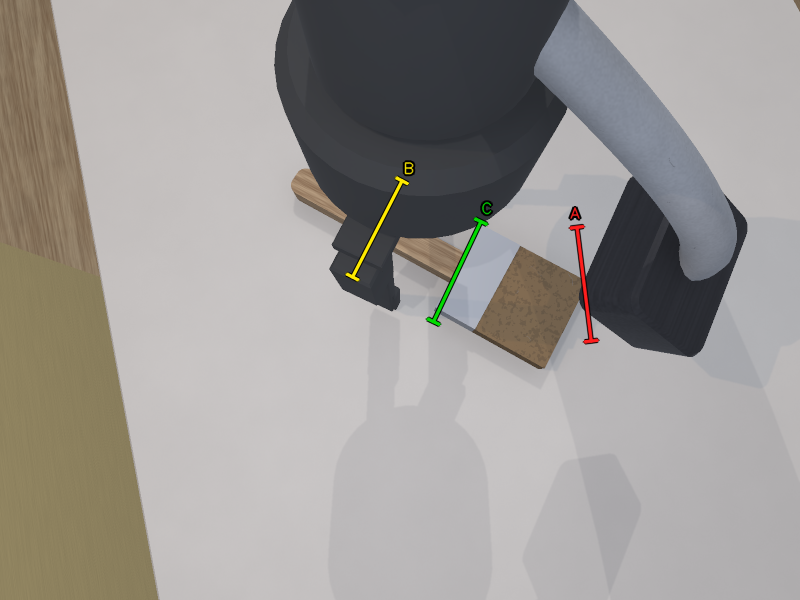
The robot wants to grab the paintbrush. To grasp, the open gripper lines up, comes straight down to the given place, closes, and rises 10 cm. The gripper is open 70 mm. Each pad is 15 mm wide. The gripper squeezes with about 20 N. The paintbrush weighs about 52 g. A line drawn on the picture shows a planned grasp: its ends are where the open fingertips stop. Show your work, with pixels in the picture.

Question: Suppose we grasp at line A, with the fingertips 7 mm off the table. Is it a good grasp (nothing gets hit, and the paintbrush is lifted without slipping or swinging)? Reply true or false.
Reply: Open fingertips: (577, 227) and (591, 341)
Way in: clear.
The fingers overlap it by 5 mm from their tips.
They meet a corner or a slope.
That's too steep for friction to hold.
Answer: false
